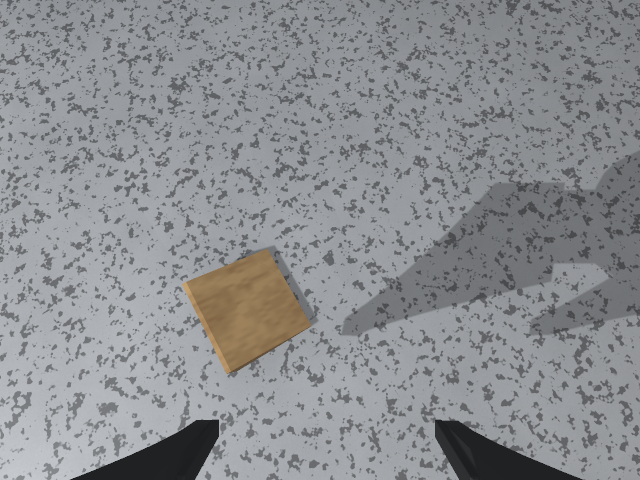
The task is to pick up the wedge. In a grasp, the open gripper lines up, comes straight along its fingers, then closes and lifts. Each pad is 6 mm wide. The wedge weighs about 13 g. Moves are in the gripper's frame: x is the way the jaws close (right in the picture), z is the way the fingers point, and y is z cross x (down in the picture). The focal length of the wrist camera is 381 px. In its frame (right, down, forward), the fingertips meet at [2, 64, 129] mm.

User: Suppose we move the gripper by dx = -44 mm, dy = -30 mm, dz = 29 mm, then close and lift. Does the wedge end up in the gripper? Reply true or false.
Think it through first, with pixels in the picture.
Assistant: Open fingertips: [134, 320] and [308, 320]
Their height above the table: 24 mm
Way in: clear.
Between the pads: nothing. They close 3 mm short of it.
Answer: false

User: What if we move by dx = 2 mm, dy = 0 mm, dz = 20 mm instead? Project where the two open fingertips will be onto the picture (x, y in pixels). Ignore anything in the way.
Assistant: [238, 403] and [425, 403]
